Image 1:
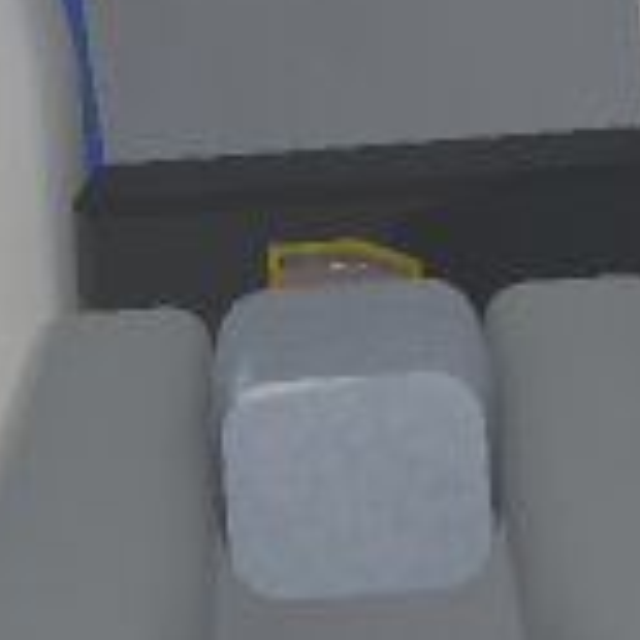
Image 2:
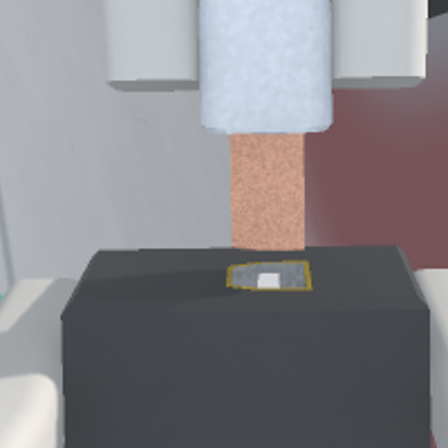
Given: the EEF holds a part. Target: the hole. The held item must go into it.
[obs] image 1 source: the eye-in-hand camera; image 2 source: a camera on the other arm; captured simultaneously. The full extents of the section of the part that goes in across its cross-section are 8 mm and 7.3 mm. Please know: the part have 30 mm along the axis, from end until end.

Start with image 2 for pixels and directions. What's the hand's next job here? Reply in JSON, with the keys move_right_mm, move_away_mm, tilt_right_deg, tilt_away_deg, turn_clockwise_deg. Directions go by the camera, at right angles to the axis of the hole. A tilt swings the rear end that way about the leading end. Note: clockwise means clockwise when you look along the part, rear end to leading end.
{"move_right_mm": 0.0, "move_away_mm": 0.0, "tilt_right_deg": 0, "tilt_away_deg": 0, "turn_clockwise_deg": 0}
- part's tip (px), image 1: (349, 336)
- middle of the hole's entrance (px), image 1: (348, 322)
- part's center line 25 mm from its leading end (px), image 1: (355, 455)
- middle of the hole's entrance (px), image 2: (268, 275)
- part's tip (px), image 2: (268, 240)
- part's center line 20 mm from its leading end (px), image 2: (265, 46)
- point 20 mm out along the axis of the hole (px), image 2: (265, 82)
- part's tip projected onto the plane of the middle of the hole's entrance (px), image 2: (268, 275)
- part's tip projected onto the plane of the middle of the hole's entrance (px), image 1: (348, 322)
